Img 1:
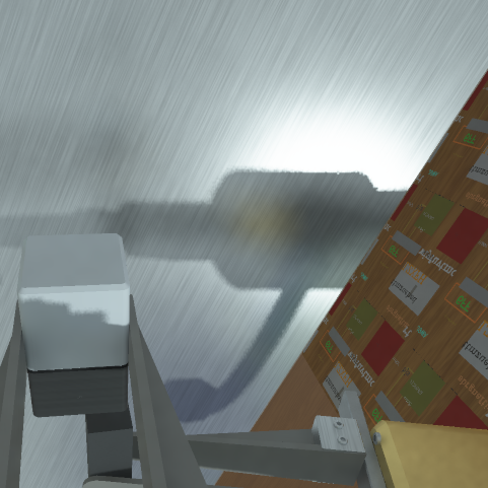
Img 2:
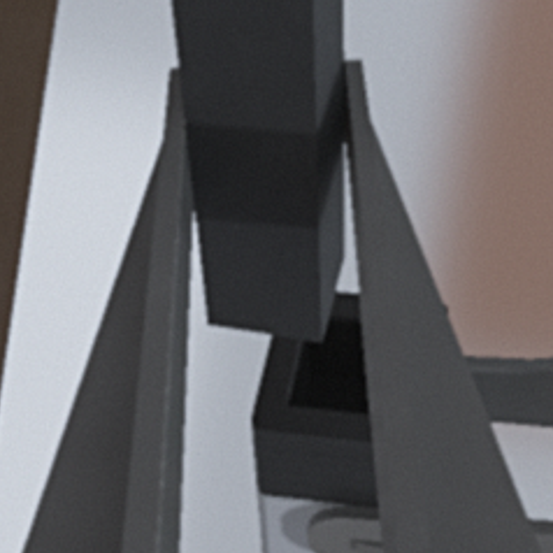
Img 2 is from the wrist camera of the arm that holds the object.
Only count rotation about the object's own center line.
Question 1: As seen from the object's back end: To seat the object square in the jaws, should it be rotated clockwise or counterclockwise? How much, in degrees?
counterclockwise, 15°
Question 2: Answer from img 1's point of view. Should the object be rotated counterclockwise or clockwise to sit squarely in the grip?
clockwise
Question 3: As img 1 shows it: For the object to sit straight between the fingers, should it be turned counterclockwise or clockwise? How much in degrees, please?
clockwise, 15°
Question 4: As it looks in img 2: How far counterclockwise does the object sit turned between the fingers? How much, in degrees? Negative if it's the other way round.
-15
